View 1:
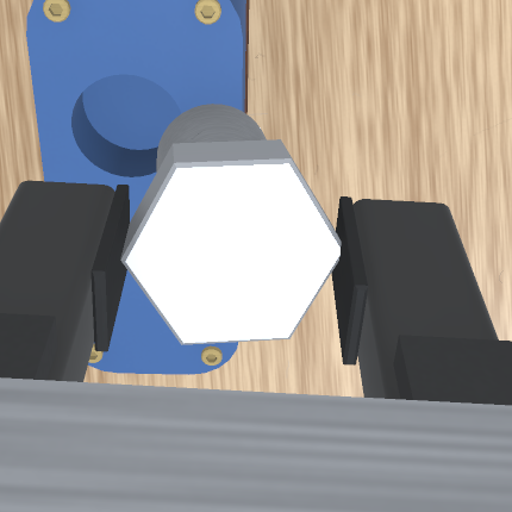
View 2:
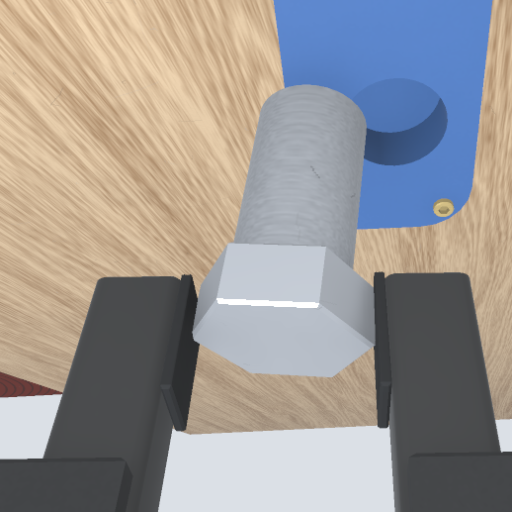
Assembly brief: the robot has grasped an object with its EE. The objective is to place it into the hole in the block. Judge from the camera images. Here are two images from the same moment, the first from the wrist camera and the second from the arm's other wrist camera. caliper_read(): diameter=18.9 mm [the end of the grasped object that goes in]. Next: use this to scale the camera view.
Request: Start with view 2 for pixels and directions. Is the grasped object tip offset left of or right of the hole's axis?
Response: Left
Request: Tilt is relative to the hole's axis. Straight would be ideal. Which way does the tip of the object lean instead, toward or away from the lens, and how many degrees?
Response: Toward the lens, 11°
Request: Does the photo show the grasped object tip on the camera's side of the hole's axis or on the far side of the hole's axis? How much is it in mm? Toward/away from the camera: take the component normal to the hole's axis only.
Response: Camera's side, 3.6 mm
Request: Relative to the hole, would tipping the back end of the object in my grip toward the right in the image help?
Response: Yes
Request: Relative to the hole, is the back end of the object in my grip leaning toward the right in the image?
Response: No
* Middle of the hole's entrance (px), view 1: [127, 127]
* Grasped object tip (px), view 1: [213, 159]
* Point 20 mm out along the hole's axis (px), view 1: [109, 184]
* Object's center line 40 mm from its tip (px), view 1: [233, 248]
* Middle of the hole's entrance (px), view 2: [395, 124]
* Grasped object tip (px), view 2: [313, 124]
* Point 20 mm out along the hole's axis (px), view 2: [402, 196]
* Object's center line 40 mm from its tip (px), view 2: [282, 328]
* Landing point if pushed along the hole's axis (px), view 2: [313, 111]
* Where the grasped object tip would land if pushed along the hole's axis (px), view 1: [214, 148]
